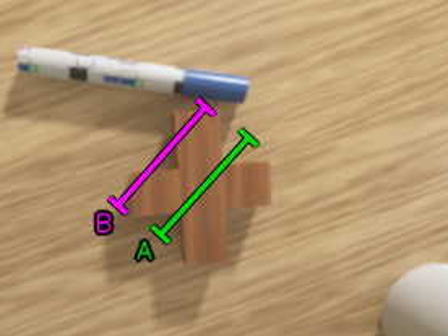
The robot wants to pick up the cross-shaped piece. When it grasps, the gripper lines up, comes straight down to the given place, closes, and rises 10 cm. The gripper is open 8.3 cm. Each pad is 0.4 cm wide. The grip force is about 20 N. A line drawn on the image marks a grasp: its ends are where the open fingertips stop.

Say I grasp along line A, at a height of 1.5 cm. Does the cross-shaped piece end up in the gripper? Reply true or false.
true
